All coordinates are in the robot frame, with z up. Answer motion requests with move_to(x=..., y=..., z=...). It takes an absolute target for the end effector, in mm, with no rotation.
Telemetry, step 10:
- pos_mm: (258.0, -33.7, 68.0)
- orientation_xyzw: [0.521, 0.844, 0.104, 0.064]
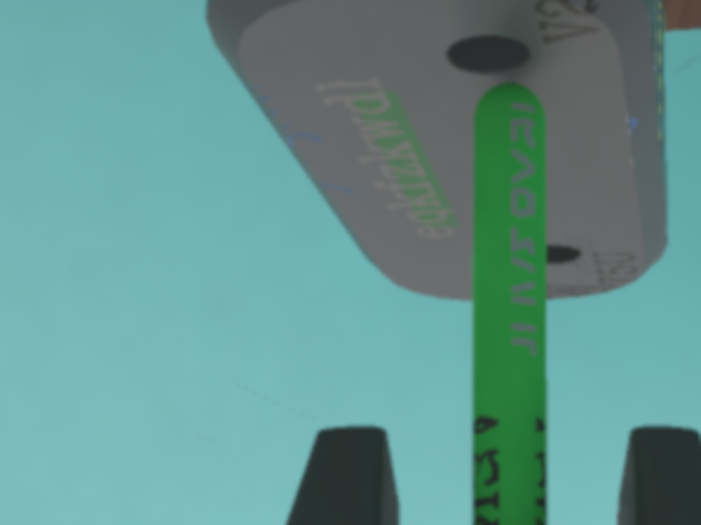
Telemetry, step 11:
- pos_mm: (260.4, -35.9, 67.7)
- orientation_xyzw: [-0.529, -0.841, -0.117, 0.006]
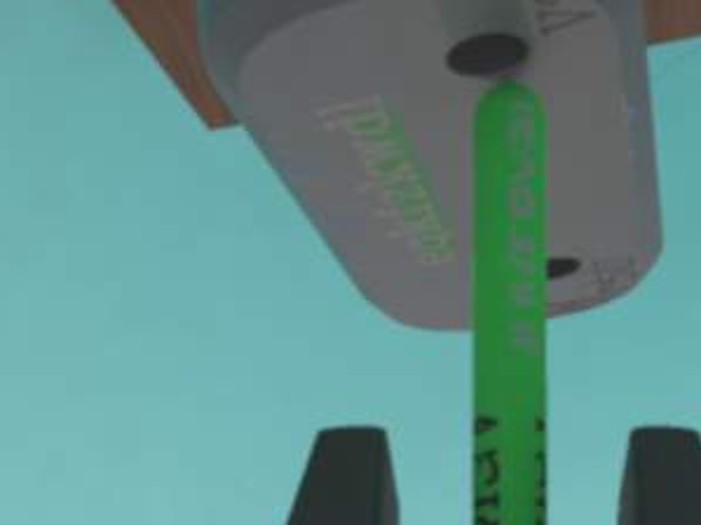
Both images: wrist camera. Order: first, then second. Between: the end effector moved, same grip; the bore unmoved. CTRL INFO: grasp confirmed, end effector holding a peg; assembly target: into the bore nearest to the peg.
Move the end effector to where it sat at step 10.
move_to(x=258.0, y=-33.7, z=68.0)
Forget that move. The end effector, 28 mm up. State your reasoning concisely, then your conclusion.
Now at (260.4, -35.9, 67.7)
Move by (0.0, 0.0, 28.0)
x: 260.4 + 0.0 = 260.4
y: -35.9 + 0.0 = -35.9
z: 67.7 + 28.0 = 95.7
Answer: move_to(x=260.4, y=-35.9, z=95.7)
